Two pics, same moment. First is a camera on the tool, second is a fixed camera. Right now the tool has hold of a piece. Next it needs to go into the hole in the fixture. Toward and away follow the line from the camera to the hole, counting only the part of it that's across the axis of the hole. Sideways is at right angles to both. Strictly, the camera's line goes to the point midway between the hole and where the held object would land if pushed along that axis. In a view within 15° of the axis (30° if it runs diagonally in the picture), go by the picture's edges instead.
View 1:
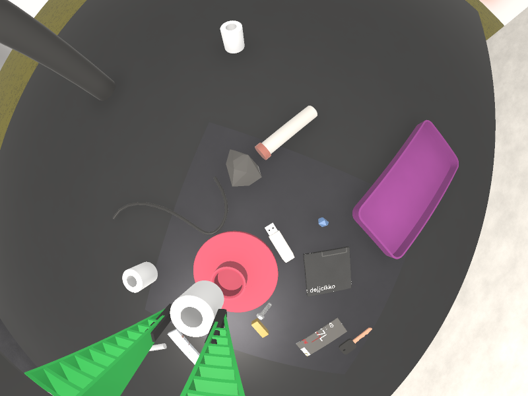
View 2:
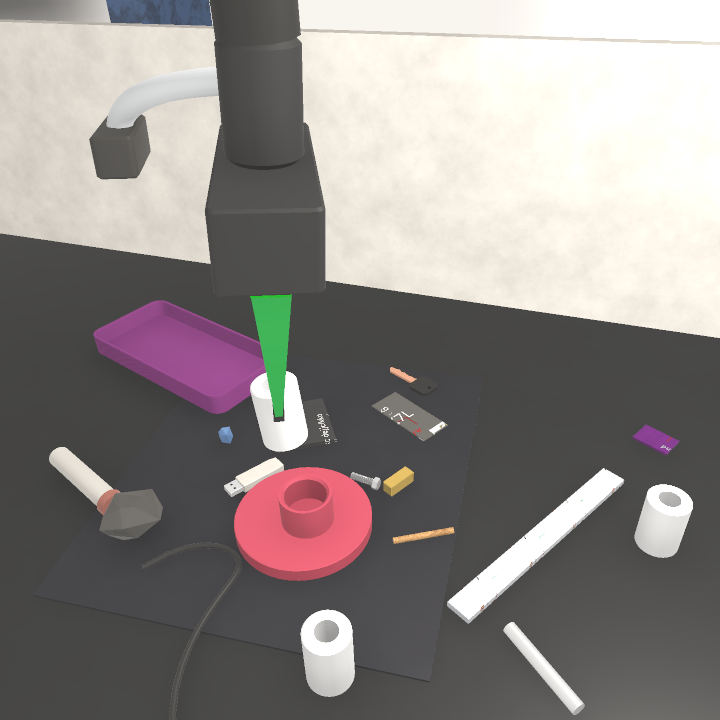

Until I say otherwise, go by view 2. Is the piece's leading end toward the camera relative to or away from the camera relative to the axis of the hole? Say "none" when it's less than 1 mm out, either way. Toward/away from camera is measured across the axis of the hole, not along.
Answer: toward
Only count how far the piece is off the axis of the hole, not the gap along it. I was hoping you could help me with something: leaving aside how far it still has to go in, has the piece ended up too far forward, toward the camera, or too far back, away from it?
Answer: forward
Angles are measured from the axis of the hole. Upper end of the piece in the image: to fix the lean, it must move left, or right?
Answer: right
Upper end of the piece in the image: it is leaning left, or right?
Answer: left
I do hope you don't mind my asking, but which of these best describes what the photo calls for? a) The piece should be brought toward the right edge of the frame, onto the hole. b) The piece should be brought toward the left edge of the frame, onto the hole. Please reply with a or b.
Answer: a
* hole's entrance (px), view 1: (227, 283)
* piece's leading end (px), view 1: (205, 297)
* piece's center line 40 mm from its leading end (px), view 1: (193, 314)
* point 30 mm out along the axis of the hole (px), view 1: (223, 293)
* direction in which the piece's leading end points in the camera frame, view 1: [-0.01, 0.13, 0.99]
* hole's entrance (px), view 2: (305, 493)
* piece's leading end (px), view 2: (285, 436)
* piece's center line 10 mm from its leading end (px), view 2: (283, 425)
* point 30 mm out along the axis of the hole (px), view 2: (302, 463)
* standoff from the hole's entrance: 64.4 mm
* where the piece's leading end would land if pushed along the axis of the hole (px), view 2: (293, 502)
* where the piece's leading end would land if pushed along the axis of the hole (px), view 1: (220, 276)
